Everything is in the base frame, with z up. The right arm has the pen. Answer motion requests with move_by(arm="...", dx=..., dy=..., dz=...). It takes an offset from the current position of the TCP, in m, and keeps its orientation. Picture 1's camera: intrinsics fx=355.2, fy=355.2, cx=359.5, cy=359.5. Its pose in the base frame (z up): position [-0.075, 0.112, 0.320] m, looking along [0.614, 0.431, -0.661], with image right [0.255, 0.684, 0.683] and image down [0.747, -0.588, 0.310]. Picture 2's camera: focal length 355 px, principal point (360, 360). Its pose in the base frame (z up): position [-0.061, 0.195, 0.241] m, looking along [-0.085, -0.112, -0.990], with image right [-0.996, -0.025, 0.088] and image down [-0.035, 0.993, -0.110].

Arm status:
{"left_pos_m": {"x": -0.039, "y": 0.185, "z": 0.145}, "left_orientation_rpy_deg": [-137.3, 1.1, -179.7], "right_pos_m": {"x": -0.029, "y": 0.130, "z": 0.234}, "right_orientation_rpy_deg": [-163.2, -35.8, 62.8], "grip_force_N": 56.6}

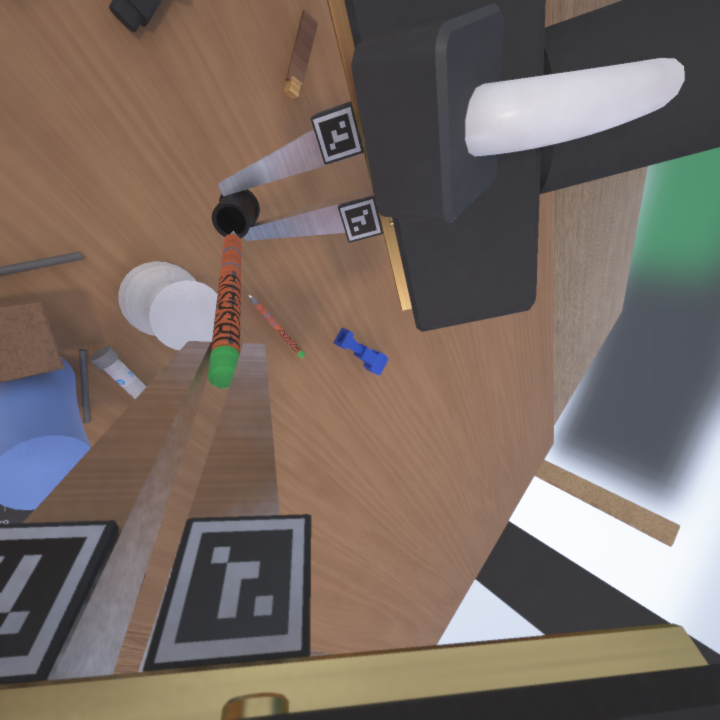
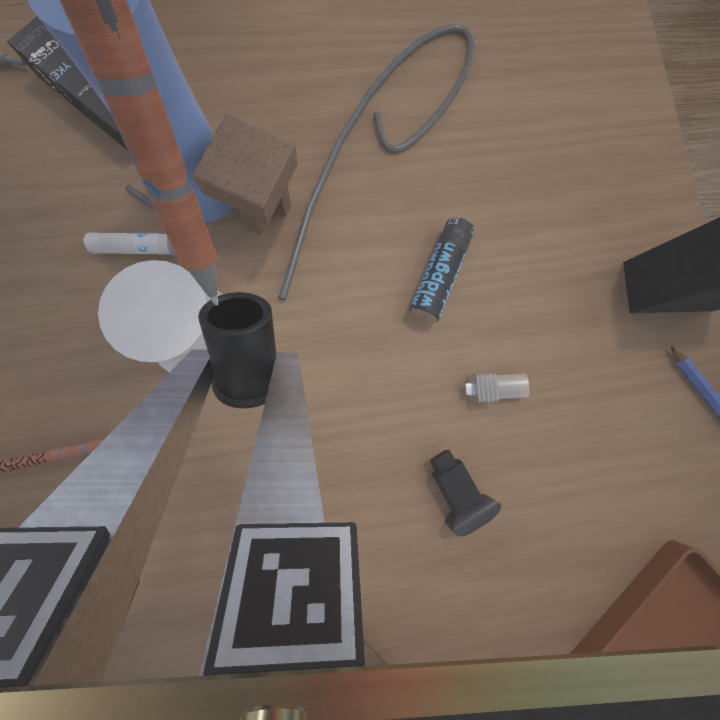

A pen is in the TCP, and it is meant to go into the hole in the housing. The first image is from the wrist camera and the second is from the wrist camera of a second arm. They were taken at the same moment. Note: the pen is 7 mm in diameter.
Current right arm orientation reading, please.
[-163.2, -35.8, 62.8]
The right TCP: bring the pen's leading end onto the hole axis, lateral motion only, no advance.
move_by(arm="right", dx=-0.004, dy=0.000, dz=0.000)
